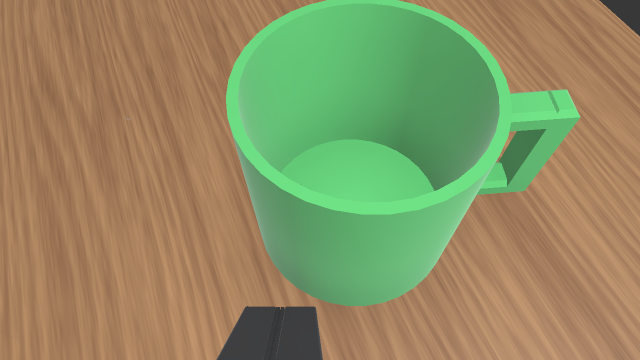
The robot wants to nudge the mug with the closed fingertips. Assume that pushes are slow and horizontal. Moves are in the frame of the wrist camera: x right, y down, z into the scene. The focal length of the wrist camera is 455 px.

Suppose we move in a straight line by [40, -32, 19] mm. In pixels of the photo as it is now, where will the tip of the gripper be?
[422, 194]

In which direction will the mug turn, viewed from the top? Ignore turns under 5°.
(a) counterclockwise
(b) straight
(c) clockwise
a

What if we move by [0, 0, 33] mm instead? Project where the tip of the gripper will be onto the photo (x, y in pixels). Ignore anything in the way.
[289, 293]

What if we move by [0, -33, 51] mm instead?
[292, 188]
